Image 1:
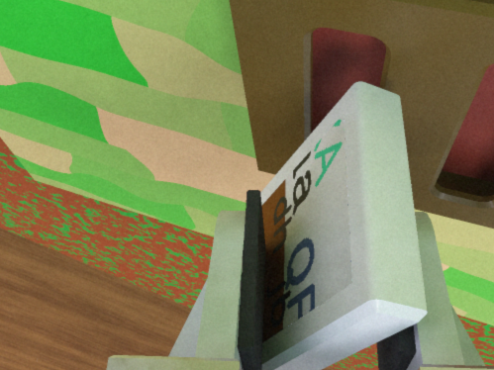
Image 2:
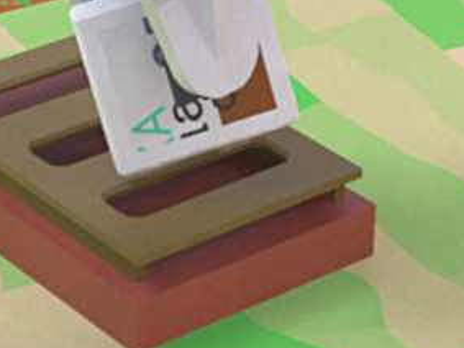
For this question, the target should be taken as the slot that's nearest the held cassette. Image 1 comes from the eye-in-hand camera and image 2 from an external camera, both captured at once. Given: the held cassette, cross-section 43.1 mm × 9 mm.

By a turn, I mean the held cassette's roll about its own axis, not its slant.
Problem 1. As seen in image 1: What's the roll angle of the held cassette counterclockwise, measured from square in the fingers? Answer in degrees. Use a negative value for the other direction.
-27.6
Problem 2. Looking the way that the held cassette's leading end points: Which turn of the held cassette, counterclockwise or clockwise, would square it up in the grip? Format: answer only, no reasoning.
Counterclockwise
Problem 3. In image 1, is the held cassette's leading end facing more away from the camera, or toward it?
Away
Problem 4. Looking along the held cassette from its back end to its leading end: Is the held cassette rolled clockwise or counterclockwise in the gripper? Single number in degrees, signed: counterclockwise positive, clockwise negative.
-27.6
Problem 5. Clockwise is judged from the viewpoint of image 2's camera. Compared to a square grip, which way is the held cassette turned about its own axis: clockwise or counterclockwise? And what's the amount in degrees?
Clockwise, 27.6°
